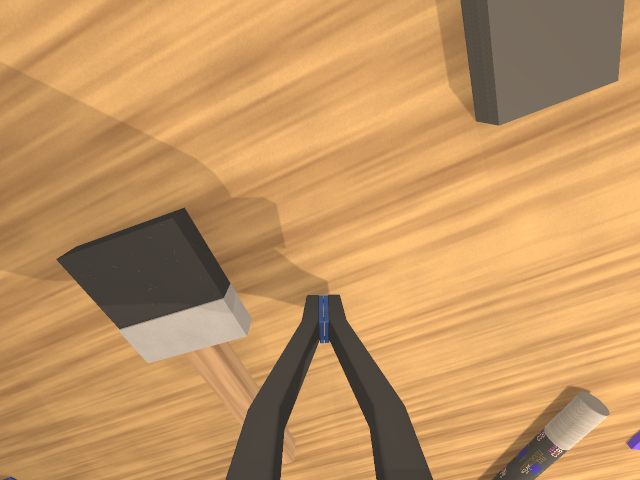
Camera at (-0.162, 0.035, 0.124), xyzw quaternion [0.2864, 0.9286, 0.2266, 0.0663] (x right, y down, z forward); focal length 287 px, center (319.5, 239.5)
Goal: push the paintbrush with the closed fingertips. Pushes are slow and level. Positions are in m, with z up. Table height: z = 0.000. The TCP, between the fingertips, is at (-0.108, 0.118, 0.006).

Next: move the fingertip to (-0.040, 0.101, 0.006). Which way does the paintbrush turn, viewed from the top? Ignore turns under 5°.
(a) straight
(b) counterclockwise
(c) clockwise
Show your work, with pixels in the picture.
The push goes from (323, 305) to (205, 339).
In the picture, it goes mostly left.
The center of mass is at (201, 341).
The push's line passes through the center of mass.
Pushing left, through the center of mass, slides it with almost no turn.
Answer: a

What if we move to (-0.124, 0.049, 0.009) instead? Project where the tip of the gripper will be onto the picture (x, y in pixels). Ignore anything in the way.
(260, 184)

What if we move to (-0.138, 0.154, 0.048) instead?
(431, 395)

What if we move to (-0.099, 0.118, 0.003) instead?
(309, 309)
